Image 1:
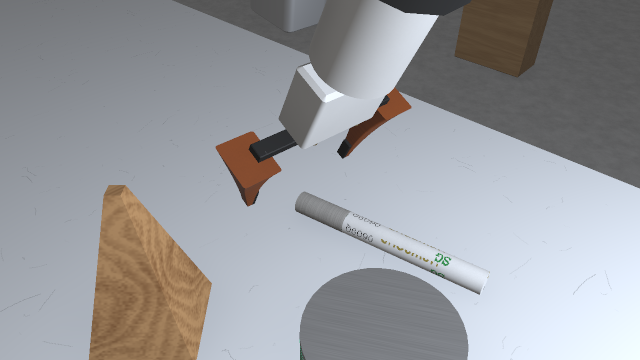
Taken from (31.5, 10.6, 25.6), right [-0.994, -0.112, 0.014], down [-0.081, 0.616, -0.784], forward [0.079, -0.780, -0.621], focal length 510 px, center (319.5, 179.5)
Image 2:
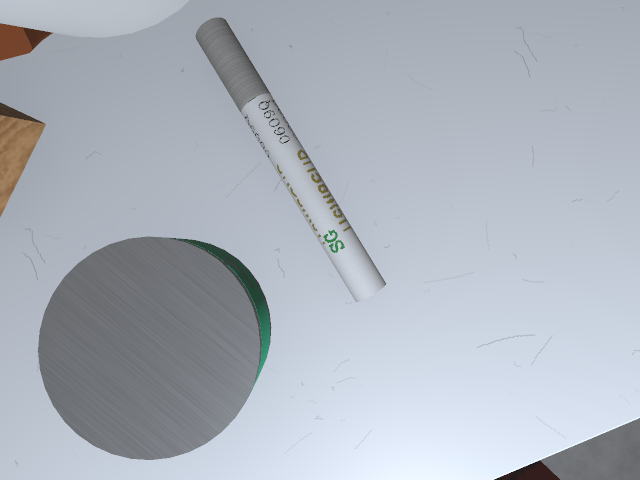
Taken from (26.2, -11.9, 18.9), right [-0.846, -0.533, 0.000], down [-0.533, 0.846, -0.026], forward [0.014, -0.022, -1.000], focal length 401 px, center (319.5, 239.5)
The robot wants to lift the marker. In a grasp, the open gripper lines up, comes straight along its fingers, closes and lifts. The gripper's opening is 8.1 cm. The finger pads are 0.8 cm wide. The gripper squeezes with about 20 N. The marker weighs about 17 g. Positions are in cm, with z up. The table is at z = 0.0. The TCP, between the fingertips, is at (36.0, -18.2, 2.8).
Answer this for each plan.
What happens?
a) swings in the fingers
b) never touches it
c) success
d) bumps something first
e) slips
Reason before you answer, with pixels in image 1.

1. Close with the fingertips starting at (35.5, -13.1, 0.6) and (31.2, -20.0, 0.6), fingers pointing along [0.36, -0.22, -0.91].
Open fingertips: (295, 249) and (363, 189)
Their height above the table: 0.6 cm
Way in: clear.
The fingers overlap it by 1.3 cm from their tips.
Width at the pads: 1.6 cm
Once gripped, the pads press on it about 5° from head-on.
Weight: about 17 g
Center of mass: (384, 238)
The pads can hold that.
Answer: c
